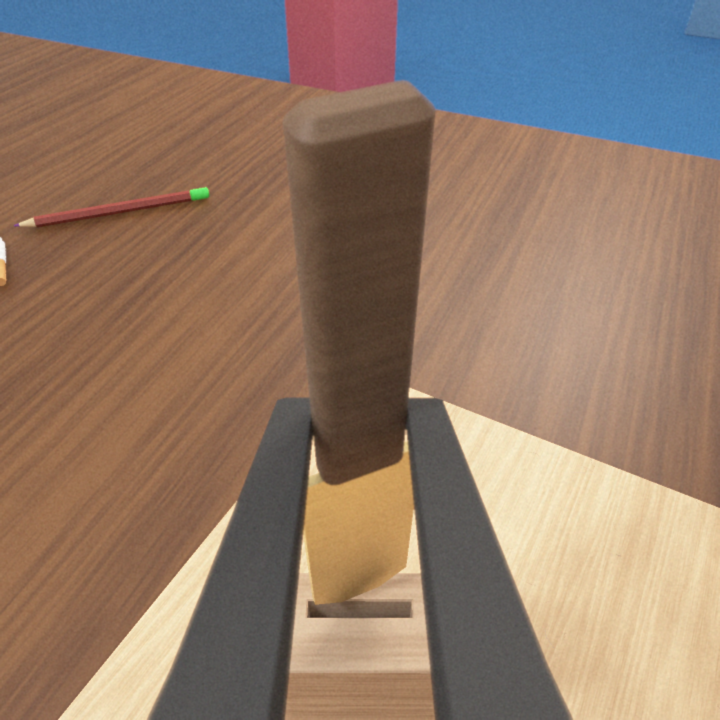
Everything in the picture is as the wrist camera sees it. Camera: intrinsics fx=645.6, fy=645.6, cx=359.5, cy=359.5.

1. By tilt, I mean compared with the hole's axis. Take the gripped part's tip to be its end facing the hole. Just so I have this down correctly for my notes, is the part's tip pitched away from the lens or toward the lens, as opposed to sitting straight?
Away
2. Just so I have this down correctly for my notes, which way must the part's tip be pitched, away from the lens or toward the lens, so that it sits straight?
Toward
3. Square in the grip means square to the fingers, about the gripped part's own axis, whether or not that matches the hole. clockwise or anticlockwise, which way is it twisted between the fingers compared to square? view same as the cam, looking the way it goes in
anticlockwise
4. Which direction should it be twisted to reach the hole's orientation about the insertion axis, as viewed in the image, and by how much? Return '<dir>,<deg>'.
clockwise,23
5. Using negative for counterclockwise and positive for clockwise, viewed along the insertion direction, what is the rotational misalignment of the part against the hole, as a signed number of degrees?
-23°
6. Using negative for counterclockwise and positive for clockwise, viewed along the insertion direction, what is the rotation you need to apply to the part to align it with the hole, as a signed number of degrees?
+23°
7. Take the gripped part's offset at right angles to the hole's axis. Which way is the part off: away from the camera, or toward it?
away
